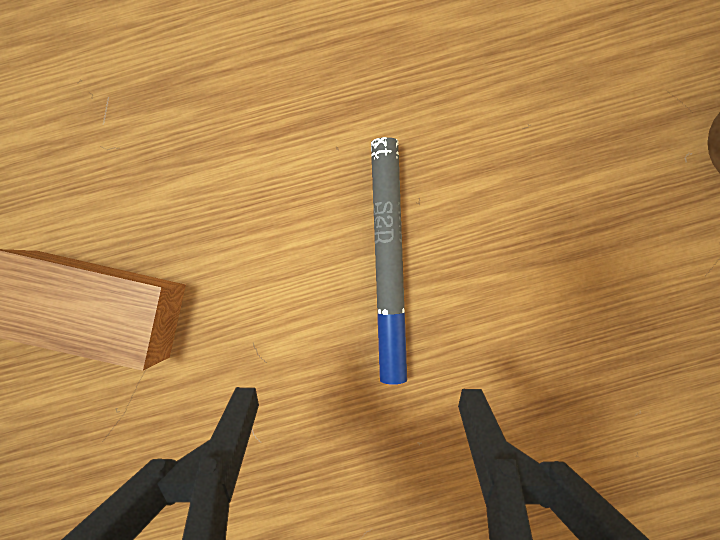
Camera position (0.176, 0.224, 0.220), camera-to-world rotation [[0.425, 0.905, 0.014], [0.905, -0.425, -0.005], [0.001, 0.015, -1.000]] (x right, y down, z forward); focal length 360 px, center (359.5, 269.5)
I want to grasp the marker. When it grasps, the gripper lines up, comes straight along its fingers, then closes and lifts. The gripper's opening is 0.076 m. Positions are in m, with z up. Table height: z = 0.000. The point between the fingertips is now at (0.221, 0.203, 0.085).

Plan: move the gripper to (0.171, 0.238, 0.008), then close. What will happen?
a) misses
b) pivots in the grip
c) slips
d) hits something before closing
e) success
e

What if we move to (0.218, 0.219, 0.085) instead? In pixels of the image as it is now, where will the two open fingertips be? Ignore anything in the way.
(292, 371) and (495, 373)

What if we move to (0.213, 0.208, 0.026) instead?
(291, 337) and (431, 338)
